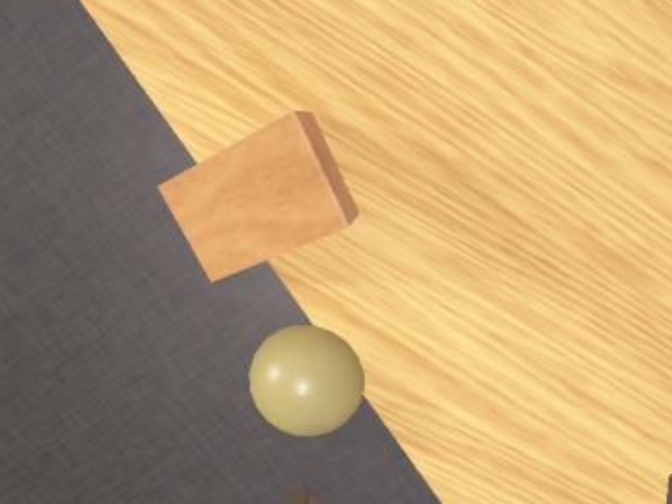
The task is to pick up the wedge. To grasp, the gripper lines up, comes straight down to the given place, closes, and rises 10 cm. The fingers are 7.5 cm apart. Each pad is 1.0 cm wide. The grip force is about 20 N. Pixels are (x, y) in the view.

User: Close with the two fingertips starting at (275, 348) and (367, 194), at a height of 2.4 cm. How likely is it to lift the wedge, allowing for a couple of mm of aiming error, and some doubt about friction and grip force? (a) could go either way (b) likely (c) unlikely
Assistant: c
